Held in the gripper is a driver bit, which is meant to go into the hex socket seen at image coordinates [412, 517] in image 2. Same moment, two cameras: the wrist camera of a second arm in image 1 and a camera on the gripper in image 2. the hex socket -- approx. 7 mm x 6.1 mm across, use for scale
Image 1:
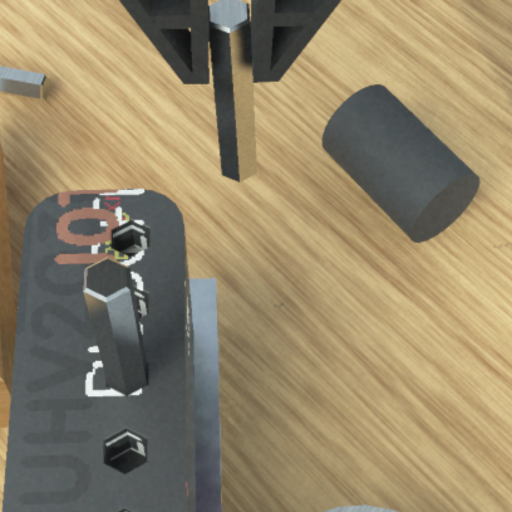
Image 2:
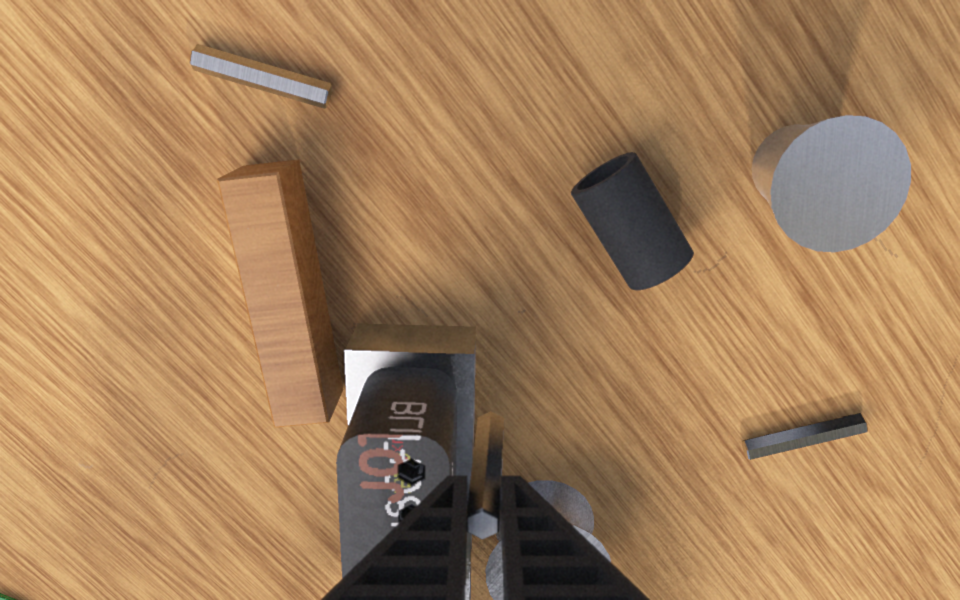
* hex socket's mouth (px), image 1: (128, 303)
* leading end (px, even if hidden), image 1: (239, 167)
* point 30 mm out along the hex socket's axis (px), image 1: (107, 187)
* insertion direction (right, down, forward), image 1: [-0.01, 0.48, 0.88]
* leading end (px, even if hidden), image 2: (491, 423)
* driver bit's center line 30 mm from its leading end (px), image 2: (484, 506)
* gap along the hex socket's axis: 0 mm
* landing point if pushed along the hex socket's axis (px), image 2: (491, 423)
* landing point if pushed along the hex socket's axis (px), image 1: (239, 168)

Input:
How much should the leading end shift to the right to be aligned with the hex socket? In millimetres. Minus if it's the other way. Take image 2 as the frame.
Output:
-16

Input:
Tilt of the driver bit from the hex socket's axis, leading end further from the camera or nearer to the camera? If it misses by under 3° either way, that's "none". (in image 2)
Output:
none

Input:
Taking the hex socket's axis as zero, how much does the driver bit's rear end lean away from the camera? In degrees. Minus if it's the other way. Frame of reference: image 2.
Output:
1

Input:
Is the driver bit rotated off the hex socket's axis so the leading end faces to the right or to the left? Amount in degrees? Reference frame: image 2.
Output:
right, 2°

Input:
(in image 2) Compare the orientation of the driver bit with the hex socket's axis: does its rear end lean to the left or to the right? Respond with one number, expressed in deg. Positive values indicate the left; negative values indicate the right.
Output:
2

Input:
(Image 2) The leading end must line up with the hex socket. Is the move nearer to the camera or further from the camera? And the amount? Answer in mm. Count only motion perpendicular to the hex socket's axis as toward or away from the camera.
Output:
further, 27 mm

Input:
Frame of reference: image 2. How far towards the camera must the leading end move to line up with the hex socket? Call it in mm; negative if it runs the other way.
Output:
-27

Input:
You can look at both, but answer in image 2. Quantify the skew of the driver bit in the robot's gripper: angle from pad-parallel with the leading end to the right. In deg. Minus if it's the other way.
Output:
3

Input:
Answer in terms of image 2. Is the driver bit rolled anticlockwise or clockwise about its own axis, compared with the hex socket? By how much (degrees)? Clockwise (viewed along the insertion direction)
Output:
anticlockwise, 1°

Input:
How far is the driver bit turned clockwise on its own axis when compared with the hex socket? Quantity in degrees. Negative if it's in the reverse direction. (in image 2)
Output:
-1
